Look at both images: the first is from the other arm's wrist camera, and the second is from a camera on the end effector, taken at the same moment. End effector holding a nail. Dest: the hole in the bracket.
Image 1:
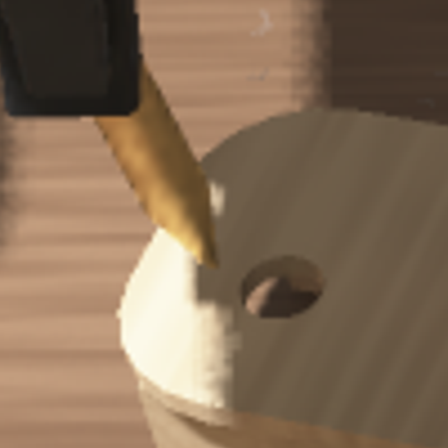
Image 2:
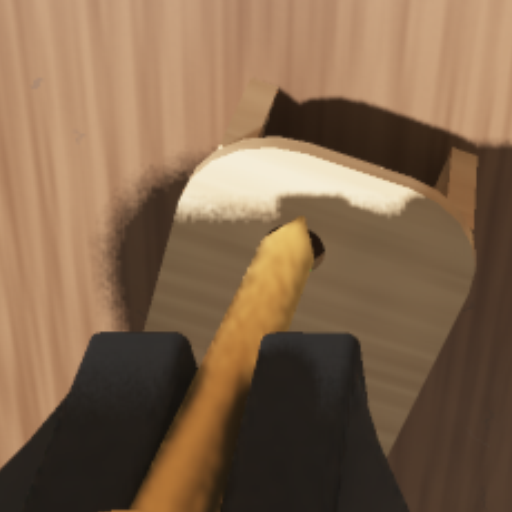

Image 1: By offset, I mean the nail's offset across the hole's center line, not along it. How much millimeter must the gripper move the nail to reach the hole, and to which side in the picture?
4.3 mm to the right
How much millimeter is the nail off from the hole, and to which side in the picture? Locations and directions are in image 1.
4.3 mm to the left
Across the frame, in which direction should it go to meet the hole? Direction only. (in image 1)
right
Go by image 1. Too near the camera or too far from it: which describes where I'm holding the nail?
Too far from it.
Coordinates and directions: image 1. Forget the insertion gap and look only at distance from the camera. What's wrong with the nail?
Too far from the camera.
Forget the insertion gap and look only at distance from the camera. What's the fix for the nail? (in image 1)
Move it toward the camera.
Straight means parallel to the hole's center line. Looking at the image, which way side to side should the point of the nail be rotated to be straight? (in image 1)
Left
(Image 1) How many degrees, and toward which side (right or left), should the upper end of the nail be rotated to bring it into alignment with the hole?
9° to the right
